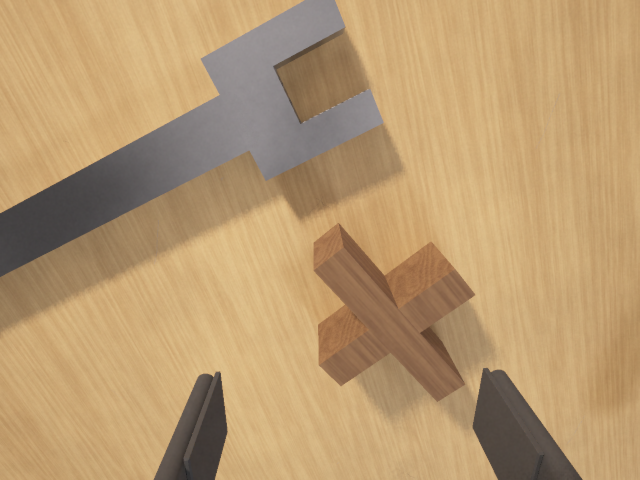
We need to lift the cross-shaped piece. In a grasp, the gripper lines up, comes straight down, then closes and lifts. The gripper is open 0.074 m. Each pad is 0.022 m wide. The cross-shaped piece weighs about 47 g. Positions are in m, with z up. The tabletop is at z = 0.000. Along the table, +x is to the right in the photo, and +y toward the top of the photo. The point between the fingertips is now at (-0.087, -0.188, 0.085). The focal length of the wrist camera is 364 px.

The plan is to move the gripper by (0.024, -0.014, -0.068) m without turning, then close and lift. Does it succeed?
Yes.
